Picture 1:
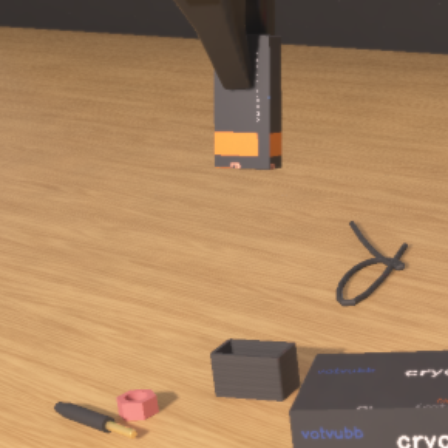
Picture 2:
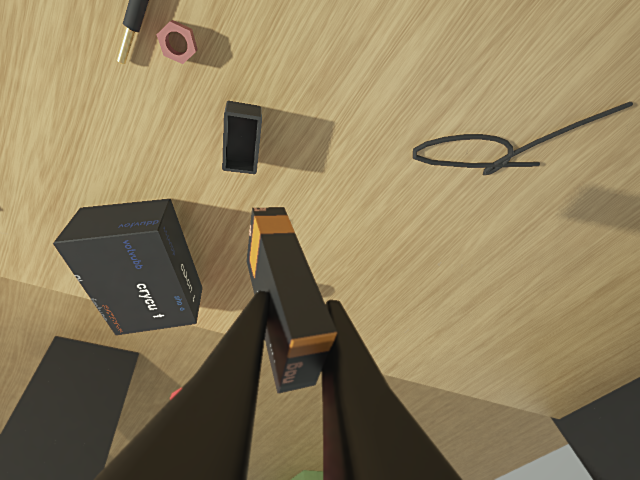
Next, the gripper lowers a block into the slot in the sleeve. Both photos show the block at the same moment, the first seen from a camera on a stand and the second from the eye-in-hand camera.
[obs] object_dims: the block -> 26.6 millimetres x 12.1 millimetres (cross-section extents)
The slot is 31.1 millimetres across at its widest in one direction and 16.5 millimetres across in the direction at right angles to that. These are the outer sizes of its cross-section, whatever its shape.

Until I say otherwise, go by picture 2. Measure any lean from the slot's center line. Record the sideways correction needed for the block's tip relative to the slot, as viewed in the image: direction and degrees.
Right, 10°

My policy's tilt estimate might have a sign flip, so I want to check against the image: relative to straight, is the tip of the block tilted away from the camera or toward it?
The tip is tilted toward the camera.

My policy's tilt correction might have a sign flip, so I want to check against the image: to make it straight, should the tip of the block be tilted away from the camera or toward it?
The tip should be tilted away from the camera.

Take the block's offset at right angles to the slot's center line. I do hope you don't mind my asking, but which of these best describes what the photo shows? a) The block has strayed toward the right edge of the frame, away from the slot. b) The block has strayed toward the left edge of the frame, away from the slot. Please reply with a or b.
a

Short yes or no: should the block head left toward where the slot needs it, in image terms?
Yes

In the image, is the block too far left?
No

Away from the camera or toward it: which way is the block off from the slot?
away

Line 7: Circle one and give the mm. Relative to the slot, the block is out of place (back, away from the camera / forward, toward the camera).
Back, away from the camera, 3 mm
